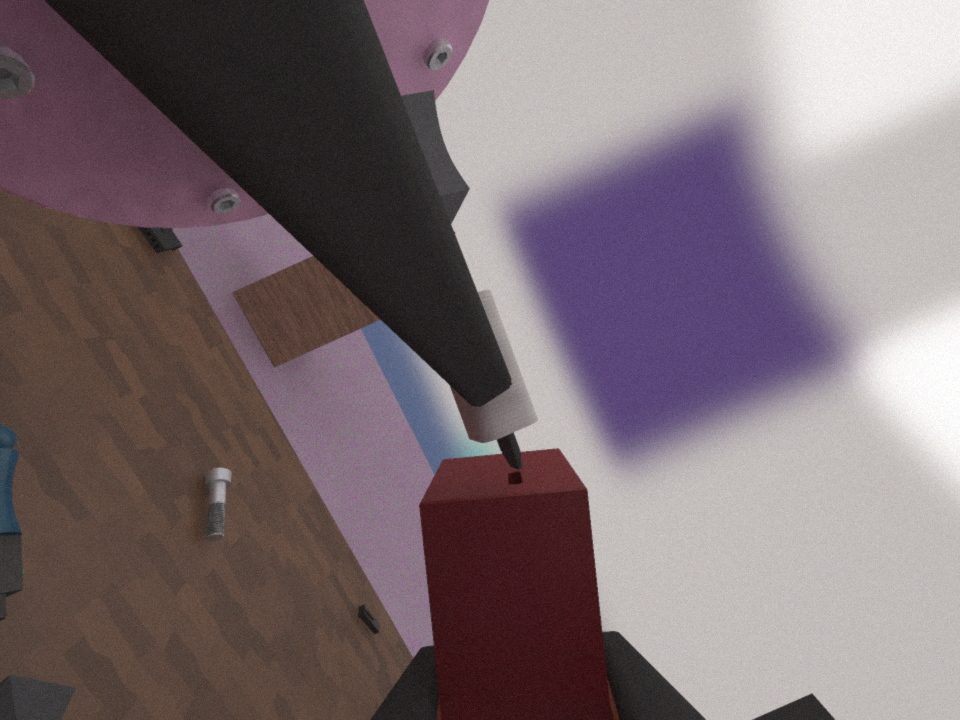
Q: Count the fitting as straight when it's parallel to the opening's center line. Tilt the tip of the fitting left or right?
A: Left
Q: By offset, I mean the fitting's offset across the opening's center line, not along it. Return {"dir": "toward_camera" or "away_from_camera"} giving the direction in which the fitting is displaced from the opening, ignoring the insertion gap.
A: {"dir": "toward_camera"}
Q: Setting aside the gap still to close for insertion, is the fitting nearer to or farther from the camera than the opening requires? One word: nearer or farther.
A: nearer
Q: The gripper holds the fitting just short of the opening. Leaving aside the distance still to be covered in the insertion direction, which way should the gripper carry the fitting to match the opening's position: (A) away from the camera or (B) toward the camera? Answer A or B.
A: A
